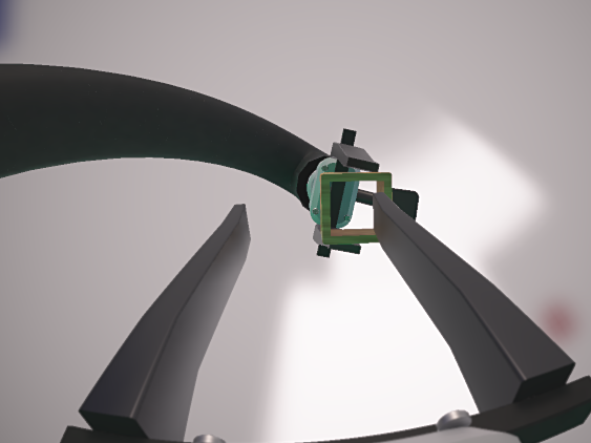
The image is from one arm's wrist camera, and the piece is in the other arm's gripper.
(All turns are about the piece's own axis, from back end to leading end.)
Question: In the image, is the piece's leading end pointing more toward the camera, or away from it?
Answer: toward
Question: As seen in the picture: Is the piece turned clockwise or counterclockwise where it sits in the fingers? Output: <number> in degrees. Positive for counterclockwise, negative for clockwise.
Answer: 13
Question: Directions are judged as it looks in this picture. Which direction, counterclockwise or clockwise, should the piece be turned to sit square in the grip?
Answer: clockwise
